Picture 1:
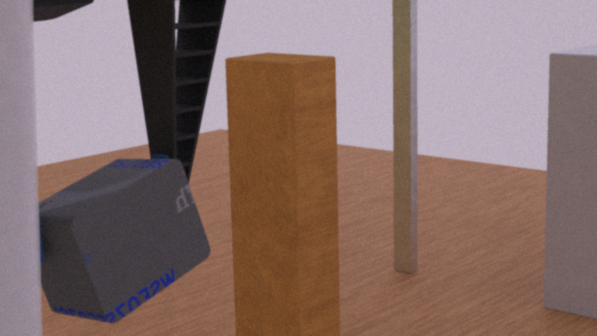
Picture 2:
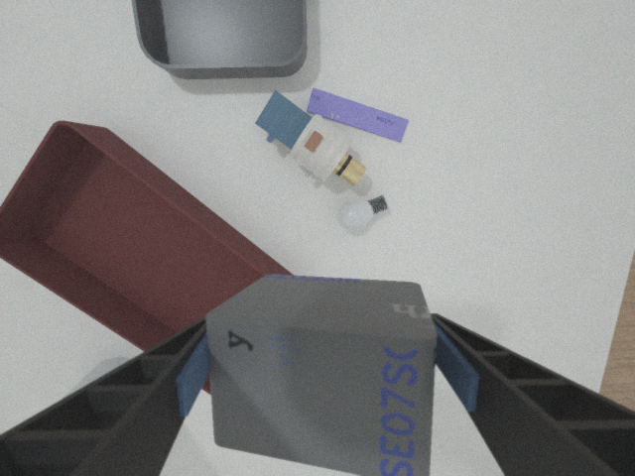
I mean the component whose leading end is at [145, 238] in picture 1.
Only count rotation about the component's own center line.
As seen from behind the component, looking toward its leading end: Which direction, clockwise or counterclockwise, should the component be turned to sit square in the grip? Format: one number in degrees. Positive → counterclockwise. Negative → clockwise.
+15
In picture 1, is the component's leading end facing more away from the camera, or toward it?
Toward
